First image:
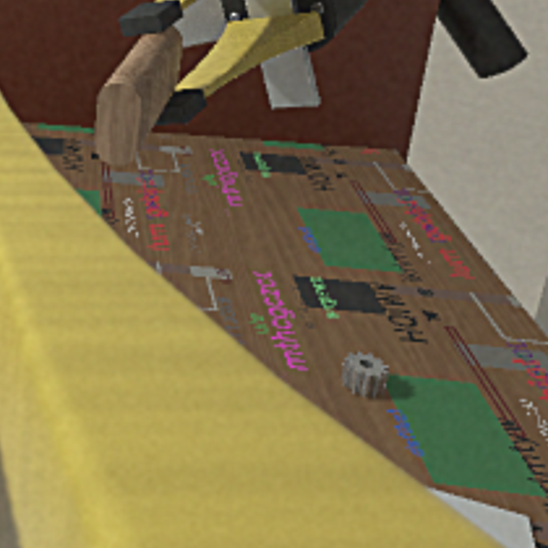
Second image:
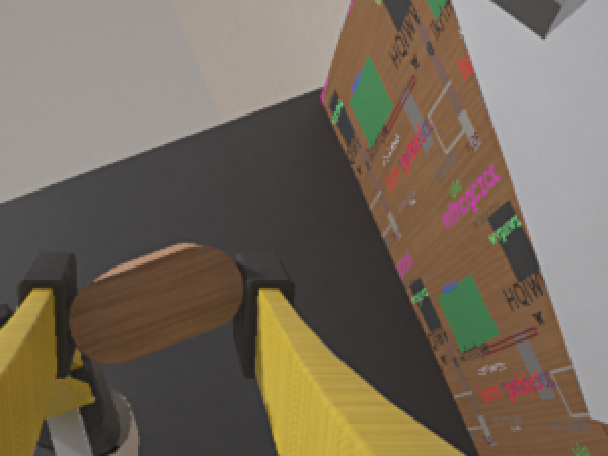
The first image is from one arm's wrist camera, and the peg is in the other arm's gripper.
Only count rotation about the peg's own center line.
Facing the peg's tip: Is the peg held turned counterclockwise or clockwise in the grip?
clockwise
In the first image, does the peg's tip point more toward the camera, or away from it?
toward
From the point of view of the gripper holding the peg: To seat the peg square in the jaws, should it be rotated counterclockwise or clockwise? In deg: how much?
clockwise, 20 degrees
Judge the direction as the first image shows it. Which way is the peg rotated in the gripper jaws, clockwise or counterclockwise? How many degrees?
clockwise, 20 degrees
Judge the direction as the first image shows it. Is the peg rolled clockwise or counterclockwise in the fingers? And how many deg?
clockwise, 20 degrees
